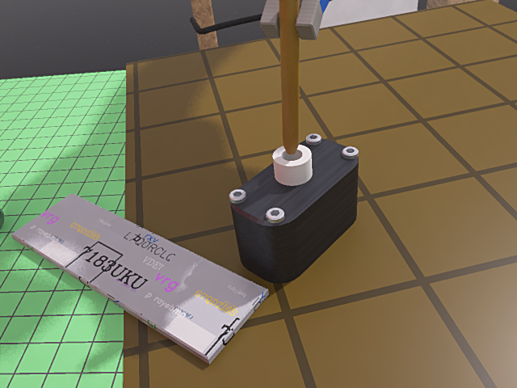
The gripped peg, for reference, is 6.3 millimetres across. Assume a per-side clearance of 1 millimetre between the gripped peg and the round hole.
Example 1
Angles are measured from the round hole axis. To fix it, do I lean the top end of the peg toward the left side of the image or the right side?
Left side
